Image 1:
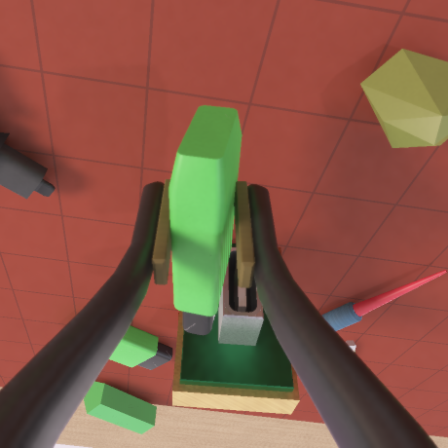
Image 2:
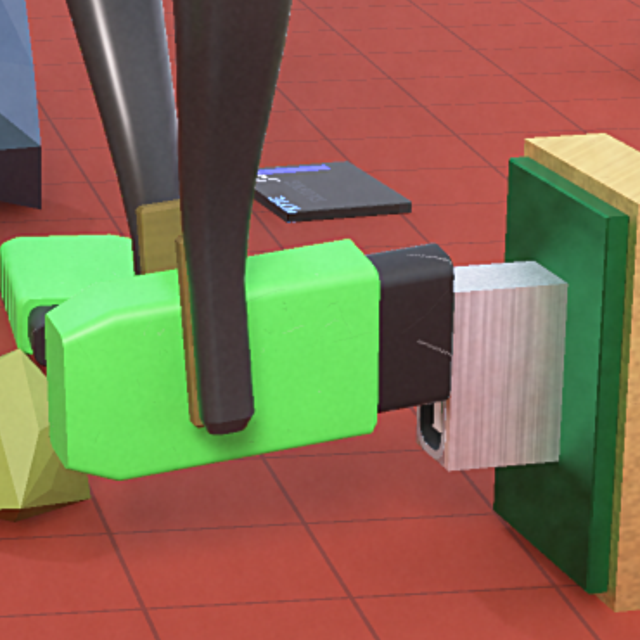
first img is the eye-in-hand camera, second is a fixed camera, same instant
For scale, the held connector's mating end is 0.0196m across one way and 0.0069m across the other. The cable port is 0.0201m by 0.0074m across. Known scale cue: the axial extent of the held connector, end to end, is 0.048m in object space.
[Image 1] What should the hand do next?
Swing the held connector's rear end 2 deg to the right and 5 deg toward the viewer, pivoting on its leading end. Roll it 10 deg anticlockwise, as seen from its rear end. Shift the held connector 9 mm to the right and 11 mm away from the viewer. Then push it straight in.

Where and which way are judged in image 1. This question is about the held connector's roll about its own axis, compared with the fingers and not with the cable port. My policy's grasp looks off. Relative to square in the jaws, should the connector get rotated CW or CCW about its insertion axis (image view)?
CCW

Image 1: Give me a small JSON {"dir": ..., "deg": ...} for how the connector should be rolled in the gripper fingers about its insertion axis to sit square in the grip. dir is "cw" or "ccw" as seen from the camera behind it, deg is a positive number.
{"dir": "ccw", "deg": 11}

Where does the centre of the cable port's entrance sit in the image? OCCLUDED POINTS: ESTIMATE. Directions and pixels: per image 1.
(242, 279)

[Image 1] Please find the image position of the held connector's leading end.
(203, 301)

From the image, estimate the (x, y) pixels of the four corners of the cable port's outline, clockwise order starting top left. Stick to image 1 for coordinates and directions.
(228, 249), (253, 251), (257, 313), (228, 311)

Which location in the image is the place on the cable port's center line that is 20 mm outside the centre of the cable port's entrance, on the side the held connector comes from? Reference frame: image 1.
(252, 231)

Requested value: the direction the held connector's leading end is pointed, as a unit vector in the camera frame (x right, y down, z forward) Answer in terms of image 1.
[0.00, 0.75, 0.66]

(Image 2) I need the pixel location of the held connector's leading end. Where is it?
(441, 321)

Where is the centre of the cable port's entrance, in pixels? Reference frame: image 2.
(432, 370)

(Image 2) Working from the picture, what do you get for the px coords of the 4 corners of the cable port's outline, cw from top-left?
(424, 284), (447, 300), (441, 456), (419, 437)

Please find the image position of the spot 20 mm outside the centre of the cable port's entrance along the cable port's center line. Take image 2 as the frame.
(279, 383)

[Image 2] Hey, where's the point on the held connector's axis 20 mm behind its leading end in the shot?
(284, 350)

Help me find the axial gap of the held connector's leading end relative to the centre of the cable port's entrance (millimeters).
3

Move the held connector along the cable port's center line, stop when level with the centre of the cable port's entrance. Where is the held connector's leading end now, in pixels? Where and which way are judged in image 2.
(467, 319)

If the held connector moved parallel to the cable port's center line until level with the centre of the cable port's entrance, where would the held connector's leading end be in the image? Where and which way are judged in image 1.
(203, 307)
